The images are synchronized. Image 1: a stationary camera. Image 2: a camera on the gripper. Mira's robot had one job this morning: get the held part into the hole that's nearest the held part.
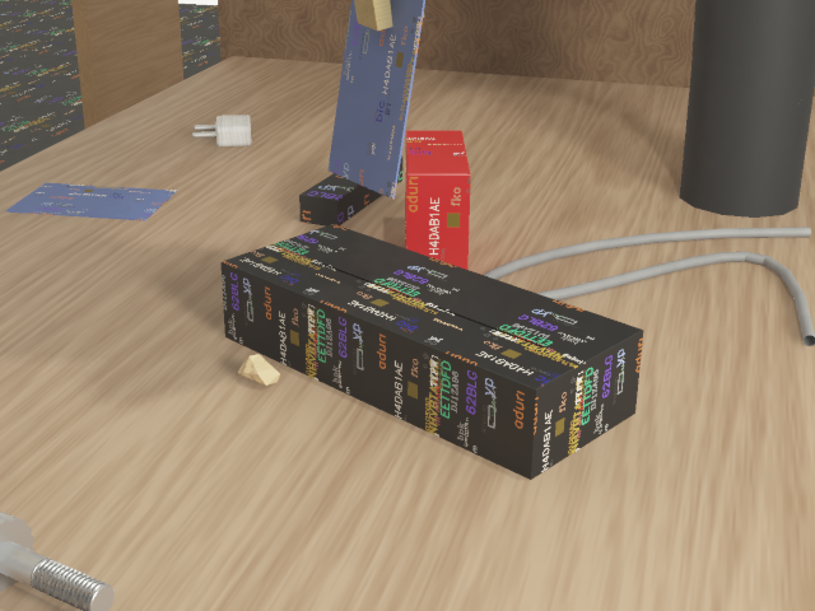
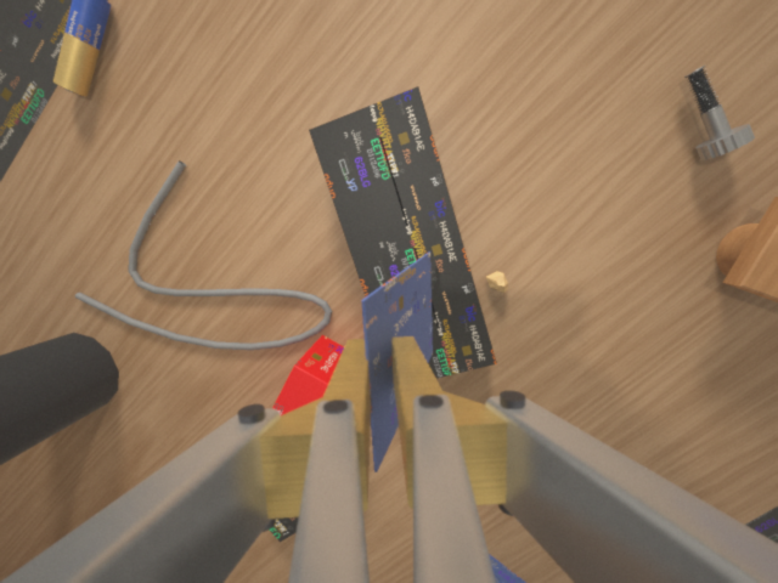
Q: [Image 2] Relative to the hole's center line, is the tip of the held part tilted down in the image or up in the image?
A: Up
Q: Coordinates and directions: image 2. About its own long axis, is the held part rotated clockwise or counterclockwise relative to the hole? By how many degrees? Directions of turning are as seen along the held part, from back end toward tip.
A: 16° clockwise
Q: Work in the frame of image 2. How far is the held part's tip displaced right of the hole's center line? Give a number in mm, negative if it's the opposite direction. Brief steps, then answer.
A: Tip at (430, 304), hole at (427, 289)
Gap along the axis ≈ 43.1 mm
Pushed straight in, it lands at (430, 288)
Its miss has a component of 3.4 px right
Scale that way ≈ 1.59 px/mm
Offset = 3.4 / 1.59 = 2.1 mm
=> 2.1
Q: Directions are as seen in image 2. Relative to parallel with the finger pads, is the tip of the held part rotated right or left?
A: Right
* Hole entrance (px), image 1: (364, 279)
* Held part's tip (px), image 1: (359, 184)
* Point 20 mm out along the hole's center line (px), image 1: (363, 235)
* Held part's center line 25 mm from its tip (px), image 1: (368, 124)
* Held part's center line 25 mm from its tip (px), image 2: (419, 320)
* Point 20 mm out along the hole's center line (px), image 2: (426, 295)
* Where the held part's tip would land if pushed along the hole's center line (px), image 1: (360, 281)
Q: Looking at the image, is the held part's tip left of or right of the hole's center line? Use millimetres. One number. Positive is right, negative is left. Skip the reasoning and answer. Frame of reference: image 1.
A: -1.6
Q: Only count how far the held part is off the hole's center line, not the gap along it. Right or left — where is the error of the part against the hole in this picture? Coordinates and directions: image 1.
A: Left
